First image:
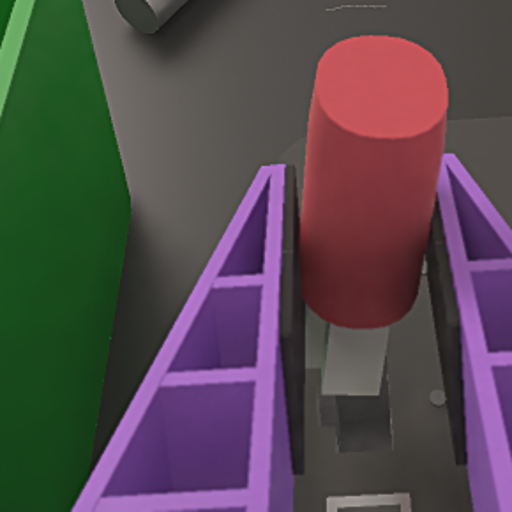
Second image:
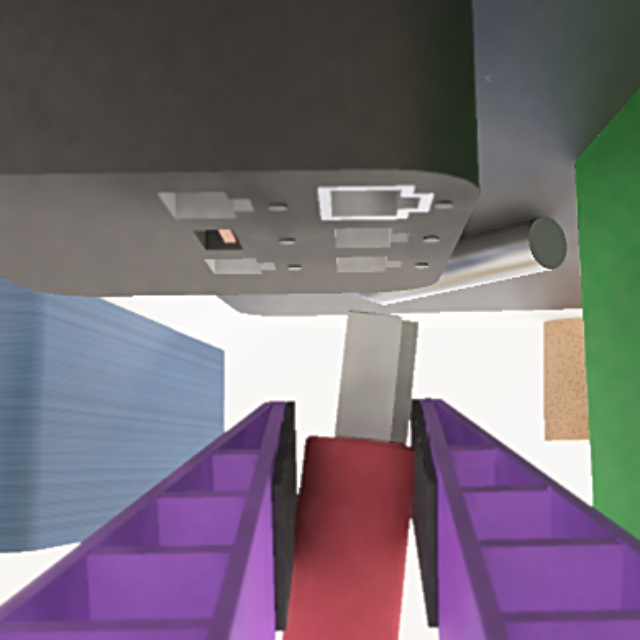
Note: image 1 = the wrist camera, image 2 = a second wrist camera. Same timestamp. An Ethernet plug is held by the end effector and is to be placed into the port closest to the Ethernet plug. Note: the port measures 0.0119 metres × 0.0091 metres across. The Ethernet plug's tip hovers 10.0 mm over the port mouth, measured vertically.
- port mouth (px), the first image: [362, 403]
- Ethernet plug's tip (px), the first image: [347, 349]
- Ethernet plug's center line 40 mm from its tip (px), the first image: [376, 125]
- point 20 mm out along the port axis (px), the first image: [354, 309]
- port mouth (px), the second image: [363, 238]
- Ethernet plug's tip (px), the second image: [374, 319]
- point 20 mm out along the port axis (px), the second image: [366, 399]
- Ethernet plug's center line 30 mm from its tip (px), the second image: [348, 567]
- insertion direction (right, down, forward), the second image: [-0.02, -0.98, 0.17]
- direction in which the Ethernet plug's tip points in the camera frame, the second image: [0.11, -0.98, 0.18]
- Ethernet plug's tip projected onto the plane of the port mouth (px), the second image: [372, 240]
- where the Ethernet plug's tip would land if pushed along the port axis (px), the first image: [352, 394]

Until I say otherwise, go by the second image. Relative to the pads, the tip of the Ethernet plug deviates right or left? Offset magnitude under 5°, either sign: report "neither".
right

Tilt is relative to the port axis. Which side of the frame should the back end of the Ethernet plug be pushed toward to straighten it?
Right

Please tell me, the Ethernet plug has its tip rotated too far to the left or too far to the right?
Too far to the right.

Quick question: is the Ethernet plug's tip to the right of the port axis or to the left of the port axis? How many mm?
right, 1.2 mm

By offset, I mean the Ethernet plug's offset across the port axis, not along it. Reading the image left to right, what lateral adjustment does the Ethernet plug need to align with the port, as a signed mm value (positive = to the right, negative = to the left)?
-1.2 mm

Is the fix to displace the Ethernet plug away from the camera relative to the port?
No

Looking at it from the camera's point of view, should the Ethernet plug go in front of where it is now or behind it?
front
